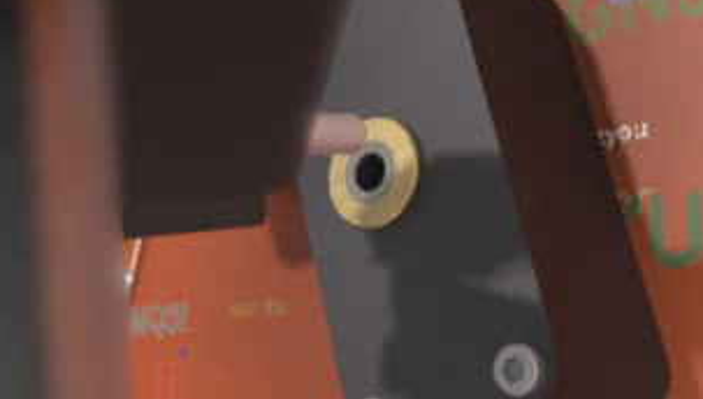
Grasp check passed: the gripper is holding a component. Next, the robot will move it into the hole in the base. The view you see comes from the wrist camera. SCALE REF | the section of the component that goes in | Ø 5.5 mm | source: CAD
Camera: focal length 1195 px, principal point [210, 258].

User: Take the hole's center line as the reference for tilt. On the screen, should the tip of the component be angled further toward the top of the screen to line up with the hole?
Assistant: No

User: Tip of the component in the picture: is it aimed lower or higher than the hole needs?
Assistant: higher

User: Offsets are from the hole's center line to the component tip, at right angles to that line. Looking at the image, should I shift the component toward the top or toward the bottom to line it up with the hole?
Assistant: Shift it toward the bottom of the image.

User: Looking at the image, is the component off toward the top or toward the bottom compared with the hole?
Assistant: It's off toward the top of the image.

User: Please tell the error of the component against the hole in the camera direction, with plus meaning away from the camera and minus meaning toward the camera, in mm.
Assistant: -9.3 mm

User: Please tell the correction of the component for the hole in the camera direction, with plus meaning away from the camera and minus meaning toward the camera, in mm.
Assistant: +9.3 mm

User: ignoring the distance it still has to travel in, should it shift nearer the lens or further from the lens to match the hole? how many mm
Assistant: further from the lens, 9.3 mm

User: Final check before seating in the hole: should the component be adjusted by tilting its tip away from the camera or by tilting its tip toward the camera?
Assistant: It should be adjusted by tilting its tip 18° away from the camera.

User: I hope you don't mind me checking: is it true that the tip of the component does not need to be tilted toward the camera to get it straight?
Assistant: Yes
